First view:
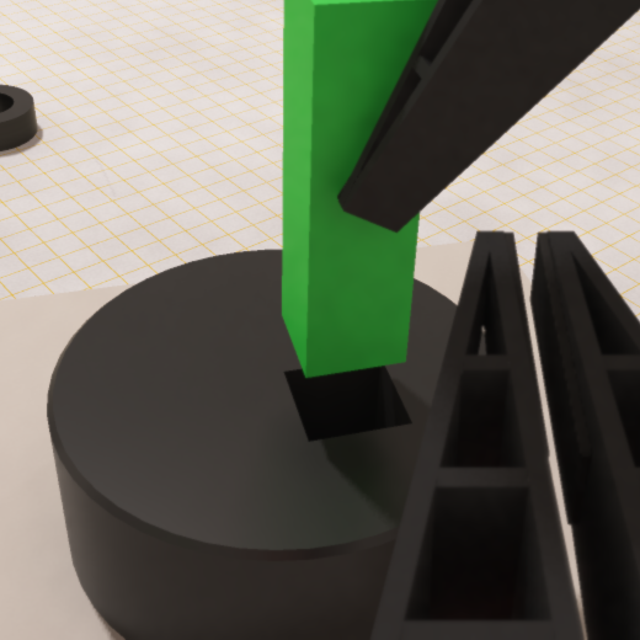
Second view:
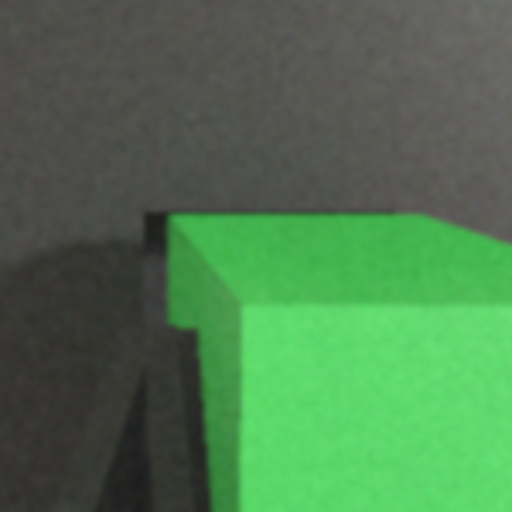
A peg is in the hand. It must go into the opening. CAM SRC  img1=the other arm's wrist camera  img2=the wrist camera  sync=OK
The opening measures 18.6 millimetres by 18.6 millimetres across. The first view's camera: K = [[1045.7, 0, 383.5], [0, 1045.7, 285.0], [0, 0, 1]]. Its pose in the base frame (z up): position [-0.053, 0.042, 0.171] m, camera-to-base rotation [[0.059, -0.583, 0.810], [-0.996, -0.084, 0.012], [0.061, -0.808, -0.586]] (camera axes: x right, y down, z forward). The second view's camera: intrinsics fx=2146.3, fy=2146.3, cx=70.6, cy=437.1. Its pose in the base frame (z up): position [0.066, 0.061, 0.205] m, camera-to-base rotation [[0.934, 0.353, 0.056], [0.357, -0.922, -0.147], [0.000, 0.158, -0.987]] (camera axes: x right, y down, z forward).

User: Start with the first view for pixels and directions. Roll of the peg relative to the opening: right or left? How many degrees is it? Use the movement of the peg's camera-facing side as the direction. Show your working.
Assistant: Across its tip, its midline runs from [293, 345] to [390, 330]
Matched to the opening, that would run from [293, 345] to [390, 330]
So it's rolled about 0°
Answer: 0°
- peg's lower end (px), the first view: [342, 337]
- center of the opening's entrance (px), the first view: [346, 396]
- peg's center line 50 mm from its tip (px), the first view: [355, 65]
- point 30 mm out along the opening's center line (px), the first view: [354, 258]
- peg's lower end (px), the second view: [294, 341]
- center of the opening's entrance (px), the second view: [268, 336]
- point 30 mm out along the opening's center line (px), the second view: [312, 390]
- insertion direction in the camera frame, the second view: [0.00, -0.16, 0.99]
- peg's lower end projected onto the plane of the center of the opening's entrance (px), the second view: [275, 320]
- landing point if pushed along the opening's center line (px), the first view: [339, 395]
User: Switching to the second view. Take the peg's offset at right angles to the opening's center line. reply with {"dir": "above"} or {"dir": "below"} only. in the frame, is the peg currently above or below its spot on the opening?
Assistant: {"dir": "above"}
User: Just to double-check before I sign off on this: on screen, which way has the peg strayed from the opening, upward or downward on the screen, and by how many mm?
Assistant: Upward, 1.1 mm
